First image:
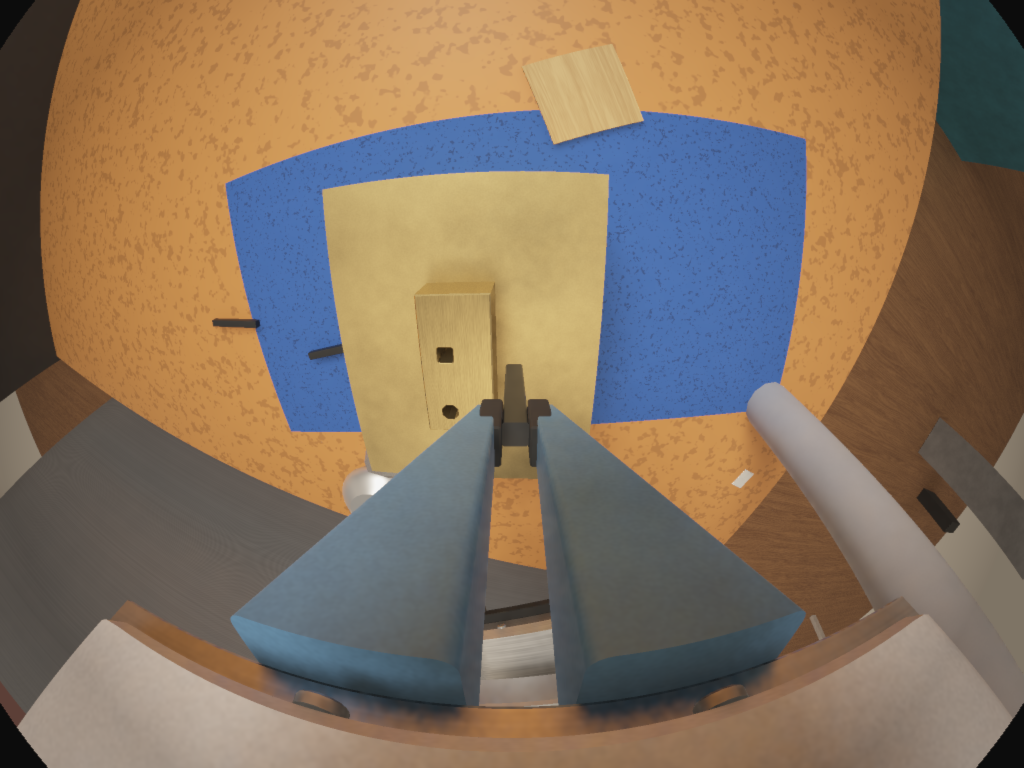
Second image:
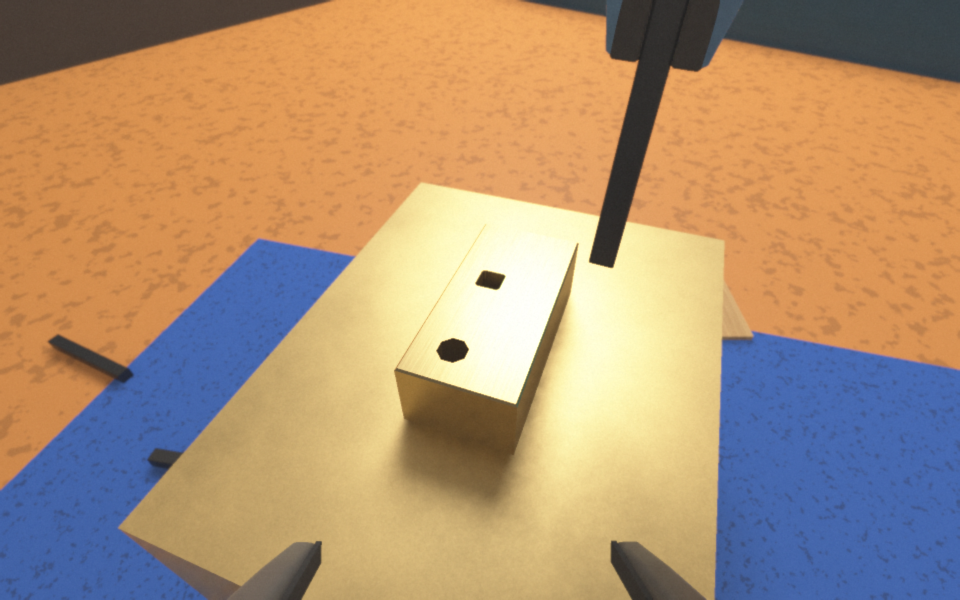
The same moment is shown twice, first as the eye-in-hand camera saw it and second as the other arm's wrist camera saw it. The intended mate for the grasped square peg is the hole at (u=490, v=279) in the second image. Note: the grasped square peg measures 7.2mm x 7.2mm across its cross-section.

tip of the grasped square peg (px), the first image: (514, 372)
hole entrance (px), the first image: (444, 355)
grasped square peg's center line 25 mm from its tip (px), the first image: (514, 389)
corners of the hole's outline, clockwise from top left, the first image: (436, 347), (452, 347), (453, 363), (437, 362)
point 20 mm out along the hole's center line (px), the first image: (435, 373)
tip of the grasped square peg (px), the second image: (602, 260)
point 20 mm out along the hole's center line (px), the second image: (490, 229)
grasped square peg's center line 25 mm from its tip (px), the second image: (624, 175)
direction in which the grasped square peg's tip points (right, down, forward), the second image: [-0.10, 0.83, 0.55]
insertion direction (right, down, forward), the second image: [0.01, 0.72, 0.69]
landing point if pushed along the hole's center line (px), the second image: (593, 304)
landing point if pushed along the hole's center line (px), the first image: (515, 355)

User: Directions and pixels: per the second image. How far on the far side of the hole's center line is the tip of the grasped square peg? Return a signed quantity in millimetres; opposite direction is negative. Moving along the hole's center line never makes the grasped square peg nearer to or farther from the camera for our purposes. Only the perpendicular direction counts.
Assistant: -6.8

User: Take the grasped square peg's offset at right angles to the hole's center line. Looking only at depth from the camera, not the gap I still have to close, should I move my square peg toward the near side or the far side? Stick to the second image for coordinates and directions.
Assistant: Toward the far side.

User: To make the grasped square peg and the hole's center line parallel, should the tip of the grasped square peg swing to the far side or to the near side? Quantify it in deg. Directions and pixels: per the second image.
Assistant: 10.6° to the far side

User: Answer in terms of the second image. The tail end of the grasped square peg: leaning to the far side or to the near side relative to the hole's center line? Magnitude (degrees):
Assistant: 10.6° to the far side

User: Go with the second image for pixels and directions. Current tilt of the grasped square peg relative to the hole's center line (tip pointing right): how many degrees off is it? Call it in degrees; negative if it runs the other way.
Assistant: -4.4

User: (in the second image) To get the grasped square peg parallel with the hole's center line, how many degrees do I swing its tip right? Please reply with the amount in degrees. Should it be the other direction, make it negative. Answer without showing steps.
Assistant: +4.4

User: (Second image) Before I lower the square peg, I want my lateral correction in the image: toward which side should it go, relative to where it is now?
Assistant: The left.

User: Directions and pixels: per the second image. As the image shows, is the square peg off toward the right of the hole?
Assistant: Yes

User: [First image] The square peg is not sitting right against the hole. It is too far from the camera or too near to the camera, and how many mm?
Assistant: Too near to the camera, by 9.9 mm.
